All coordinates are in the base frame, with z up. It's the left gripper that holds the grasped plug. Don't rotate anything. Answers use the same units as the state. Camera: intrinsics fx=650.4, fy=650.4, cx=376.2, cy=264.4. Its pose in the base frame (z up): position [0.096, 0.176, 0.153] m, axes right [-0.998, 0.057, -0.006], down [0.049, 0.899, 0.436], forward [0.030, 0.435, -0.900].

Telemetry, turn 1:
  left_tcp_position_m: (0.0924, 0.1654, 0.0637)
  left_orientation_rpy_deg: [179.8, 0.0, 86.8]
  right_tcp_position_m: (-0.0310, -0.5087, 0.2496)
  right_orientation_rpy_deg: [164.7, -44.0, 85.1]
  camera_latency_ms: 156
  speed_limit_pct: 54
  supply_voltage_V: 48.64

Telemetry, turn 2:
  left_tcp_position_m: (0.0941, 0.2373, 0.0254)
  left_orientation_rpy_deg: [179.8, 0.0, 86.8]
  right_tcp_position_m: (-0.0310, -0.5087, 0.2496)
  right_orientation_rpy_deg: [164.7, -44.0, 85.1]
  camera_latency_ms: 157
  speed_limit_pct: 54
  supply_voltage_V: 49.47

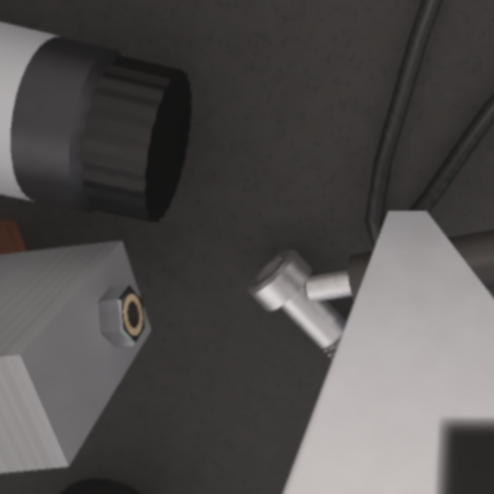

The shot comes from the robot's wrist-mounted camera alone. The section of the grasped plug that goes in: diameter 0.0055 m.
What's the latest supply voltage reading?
49.47 V

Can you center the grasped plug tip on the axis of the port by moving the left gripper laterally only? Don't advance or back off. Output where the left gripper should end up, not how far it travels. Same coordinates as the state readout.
(0.0943, 0.2351, 0.0321)
